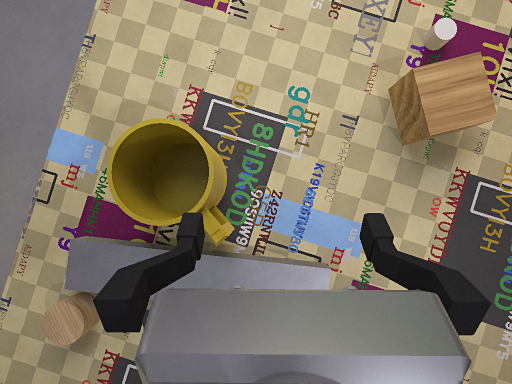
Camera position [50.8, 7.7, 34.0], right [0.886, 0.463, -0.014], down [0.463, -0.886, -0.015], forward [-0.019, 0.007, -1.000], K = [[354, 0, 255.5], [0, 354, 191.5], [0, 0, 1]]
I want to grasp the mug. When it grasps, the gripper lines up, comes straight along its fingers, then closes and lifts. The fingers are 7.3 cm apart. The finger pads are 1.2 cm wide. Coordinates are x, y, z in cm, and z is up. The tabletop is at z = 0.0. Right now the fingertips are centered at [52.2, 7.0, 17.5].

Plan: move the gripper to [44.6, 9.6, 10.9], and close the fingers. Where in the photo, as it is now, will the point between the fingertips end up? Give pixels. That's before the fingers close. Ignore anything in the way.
[191, 127]

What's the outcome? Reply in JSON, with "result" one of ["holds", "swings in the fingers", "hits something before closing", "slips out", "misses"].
{"result": "misses"}
